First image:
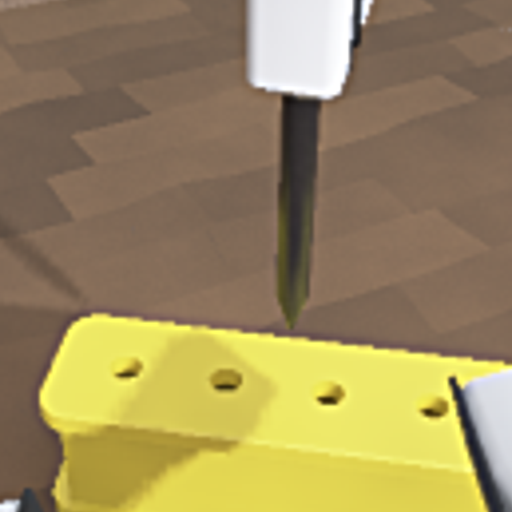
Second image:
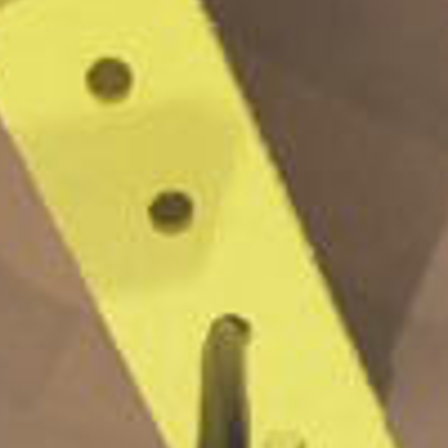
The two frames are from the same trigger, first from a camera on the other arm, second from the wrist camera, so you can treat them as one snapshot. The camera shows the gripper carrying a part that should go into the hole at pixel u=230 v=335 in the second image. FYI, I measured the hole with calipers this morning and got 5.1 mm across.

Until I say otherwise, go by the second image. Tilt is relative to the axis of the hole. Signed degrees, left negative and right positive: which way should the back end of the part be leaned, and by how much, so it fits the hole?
+6°
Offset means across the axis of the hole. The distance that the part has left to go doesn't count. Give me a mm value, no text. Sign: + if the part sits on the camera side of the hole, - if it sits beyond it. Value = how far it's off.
6.4
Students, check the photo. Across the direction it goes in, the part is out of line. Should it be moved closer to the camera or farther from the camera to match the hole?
Farther
